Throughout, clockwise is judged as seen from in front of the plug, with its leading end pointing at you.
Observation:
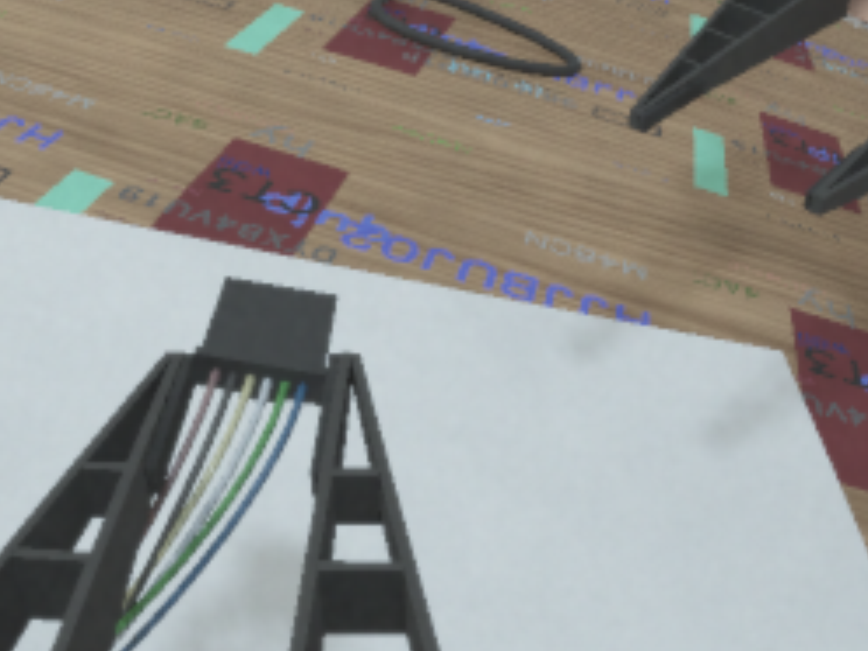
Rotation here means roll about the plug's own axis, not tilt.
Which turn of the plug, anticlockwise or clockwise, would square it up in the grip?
clockwise
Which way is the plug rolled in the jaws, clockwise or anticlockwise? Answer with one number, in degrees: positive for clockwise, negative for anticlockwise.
-11
